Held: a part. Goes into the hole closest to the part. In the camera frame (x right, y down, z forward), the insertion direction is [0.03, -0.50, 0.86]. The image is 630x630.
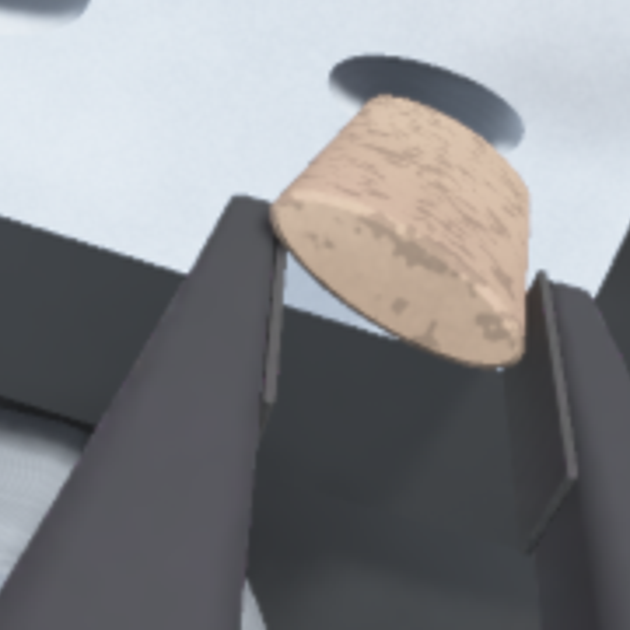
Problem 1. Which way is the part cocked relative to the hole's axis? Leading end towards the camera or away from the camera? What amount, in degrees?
15 degrees away
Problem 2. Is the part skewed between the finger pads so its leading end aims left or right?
Right
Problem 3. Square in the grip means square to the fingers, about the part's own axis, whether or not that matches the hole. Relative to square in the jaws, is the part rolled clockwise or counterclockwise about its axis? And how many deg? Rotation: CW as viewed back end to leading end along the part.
14 degrees clockwise
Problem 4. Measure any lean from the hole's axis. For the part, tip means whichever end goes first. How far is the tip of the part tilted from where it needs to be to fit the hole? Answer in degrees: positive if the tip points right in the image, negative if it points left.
+4°
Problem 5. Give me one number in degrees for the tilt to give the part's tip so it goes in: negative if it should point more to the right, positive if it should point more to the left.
+4°
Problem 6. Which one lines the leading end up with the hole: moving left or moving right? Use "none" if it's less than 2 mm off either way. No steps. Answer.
Left
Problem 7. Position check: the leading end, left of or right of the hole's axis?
Right
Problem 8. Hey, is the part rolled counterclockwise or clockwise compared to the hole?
Clockwise
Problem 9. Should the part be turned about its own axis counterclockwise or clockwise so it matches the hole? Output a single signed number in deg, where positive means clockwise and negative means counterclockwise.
-12
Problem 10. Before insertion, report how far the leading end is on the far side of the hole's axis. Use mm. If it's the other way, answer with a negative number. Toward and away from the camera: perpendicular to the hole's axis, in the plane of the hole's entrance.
0
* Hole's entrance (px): (426, 106)
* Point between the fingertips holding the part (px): (399, 275)
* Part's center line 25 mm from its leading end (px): (430, 198)
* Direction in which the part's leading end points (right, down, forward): [0.11, -0.26, 0.96]
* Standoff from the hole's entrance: 13 mm
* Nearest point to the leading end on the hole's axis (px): (425, 152)
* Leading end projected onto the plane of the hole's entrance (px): (447, 109)
